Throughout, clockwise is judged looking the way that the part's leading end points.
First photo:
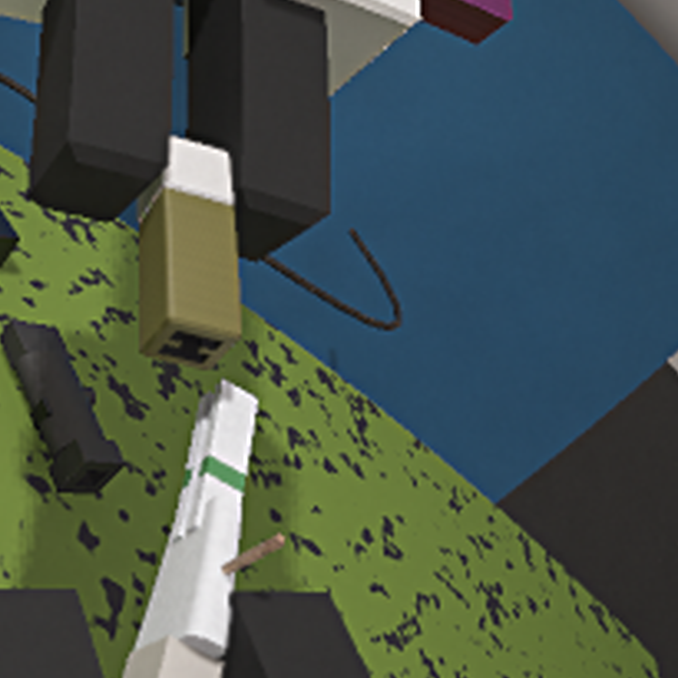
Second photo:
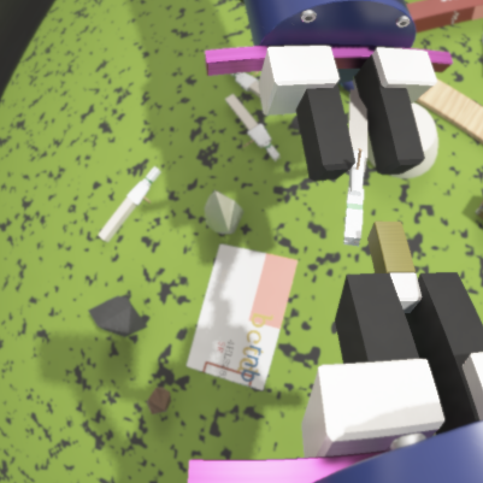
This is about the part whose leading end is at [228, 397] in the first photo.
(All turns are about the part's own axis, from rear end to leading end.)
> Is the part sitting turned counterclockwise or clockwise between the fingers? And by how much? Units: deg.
Clockwise, 9°
